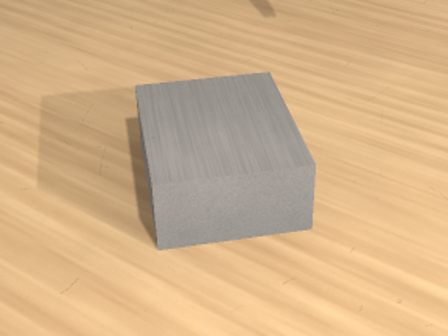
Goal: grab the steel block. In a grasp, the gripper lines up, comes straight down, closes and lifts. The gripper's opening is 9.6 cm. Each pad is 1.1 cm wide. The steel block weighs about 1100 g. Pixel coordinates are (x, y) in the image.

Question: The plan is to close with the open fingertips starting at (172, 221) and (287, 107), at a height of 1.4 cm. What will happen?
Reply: A finger hits the steel block on the way in.
